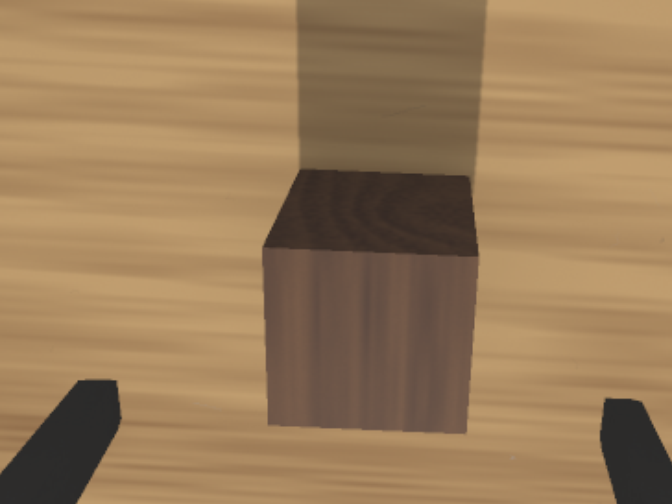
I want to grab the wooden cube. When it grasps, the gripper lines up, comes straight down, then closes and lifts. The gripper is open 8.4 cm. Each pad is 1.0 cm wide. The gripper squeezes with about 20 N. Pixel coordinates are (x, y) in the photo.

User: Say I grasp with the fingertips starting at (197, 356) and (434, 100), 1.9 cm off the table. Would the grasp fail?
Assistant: Yes.
